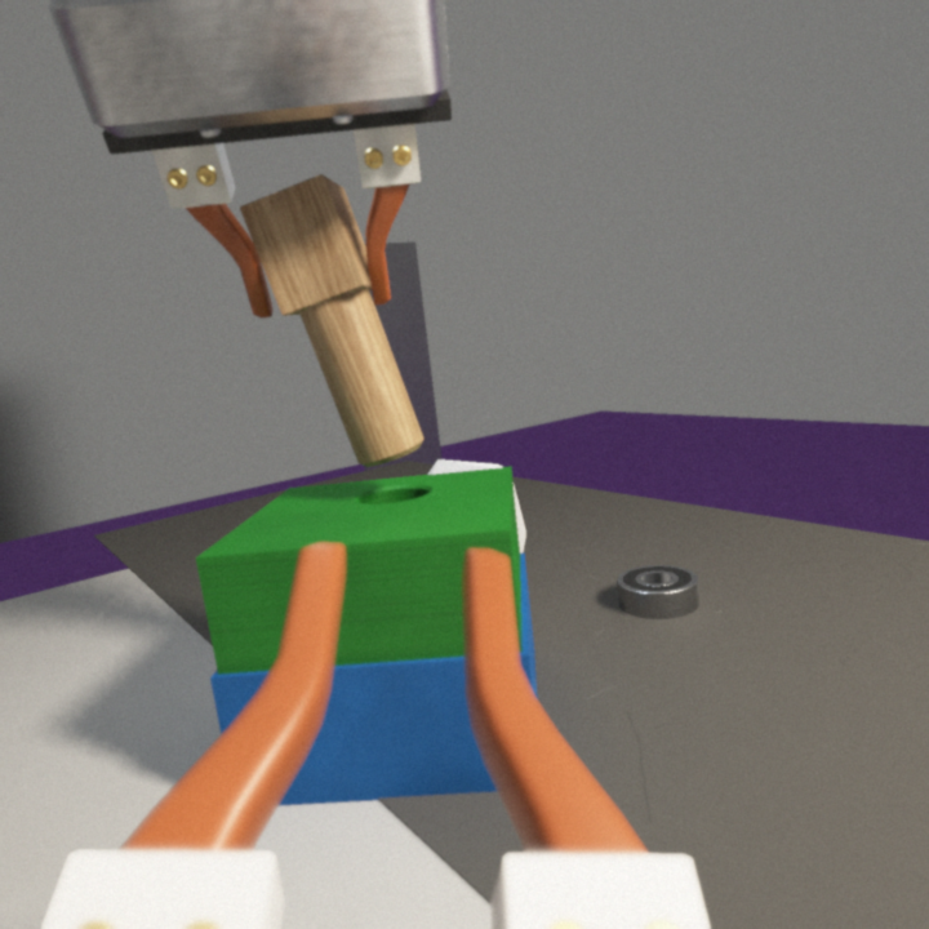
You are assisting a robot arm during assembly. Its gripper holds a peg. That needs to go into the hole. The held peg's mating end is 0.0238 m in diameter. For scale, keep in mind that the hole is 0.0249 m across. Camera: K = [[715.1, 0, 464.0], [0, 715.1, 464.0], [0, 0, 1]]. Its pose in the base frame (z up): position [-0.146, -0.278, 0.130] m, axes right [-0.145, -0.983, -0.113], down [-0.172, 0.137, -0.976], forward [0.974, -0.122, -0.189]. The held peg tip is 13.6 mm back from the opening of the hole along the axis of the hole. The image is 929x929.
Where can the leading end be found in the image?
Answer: [392, 455]

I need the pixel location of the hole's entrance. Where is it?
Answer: [393, 493]

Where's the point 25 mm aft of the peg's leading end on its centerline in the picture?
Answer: [366, 386]

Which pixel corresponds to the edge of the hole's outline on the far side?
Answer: [392, 486]

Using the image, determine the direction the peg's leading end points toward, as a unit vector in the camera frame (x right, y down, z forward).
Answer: [0.33, 0.92, 0.20]

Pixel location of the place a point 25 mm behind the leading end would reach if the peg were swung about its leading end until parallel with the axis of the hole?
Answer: [383, 382]

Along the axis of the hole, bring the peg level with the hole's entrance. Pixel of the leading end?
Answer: [398, 494]

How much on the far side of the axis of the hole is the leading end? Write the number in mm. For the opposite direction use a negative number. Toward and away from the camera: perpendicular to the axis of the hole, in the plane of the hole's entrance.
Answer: -1.4

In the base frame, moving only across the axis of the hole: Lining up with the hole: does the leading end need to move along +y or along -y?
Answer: +y

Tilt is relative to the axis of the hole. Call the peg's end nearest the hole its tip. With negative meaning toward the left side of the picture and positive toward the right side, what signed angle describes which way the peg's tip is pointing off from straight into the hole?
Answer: +13°

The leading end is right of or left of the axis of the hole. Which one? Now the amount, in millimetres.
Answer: 1.5 mm right

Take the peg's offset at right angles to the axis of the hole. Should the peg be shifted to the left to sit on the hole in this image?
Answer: Yes

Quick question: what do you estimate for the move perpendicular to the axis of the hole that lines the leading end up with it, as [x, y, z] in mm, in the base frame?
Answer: [1.5, 1.5, 0.0]

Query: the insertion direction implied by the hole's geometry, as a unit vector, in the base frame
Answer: [0.00, 0.00, -1.00]

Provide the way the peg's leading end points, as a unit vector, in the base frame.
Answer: [-0.01, -0.23, -0.97]
